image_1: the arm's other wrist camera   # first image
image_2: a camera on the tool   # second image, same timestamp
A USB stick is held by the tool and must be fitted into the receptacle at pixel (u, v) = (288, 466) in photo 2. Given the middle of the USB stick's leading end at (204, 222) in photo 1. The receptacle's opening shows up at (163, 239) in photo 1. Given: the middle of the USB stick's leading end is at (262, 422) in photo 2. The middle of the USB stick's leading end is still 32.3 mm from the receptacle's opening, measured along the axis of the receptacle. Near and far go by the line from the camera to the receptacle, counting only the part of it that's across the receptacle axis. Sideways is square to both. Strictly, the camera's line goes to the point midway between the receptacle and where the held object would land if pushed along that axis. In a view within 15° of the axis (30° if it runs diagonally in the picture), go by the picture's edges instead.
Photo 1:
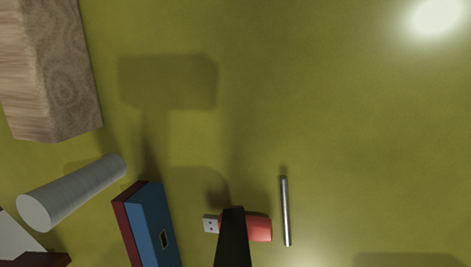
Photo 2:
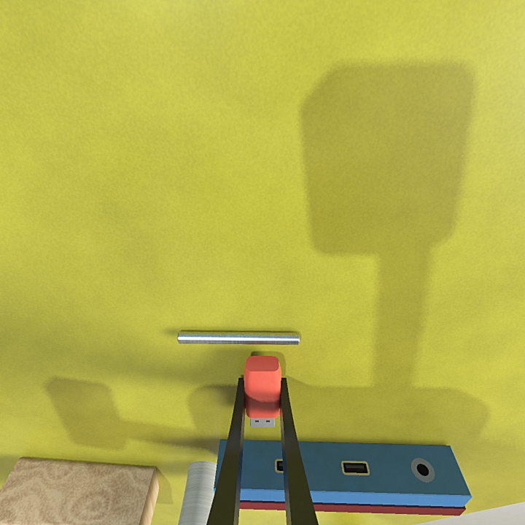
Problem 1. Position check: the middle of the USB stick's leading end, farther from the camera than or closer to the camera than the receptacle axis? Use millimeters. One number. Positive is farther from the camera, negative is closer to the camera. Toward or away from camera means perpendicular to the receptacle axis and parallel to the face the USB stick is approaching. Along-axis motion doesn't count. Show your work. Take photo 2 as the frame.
Photo 2: tip at (262, 422), receptacle at (288, 466)
Photo 1: tip at (204, 222), receptacle at (163, 239)
Let g be the gap along the axis, d the offset away from photo 2's camera, and s the offset to the right in photo 2
s ≈ -14.5 mm
In photo 2 it looks 16.1 mm out along the axis: 0.39 g + 0.92 d + 0.08 s = 16.1
In photo 1 it looks 24.1 mm out along the axis: 0.85 g + 0.38 d + 0.37 s = 24.1
Solving: g = 32.4 mm, d = 5.0 mm
Answer: 5.0
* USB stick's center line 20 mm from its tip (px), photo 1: (231, 225)
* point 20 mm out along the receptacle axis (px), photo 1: (188, 243)
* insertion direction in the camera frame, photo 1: [-0.95, 0.01, 0.30]
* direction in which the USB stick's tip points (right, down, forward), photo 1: [-0.95, 0.01, 0.30]
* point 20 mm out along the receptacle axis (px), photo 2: (290, 448)
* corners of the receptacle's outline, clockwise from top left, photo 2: (276, 460), (299, 461), (300, 471), (276, 470)
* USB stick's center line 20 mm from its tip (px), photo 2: (262, 400)
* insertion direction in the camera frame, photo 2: [0.00, 0.81, 0.58]
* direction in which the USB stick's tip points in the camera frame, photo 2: [0.00, 0.81, 0.58]
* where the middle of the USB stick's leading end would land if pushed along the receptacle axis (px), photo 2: (262, 453)
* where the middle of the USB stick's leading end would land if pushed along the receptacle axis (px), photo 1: (164, 218)
